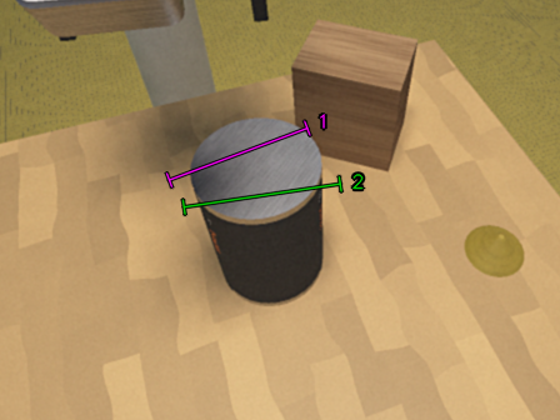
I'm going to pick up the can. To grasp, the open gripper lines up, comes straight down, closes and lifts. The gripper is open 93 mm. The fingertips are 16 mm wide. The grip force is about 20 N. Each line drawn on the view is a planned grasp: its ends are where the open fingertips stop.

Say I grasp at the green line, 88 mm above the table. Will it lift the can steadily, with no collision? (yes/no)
yes
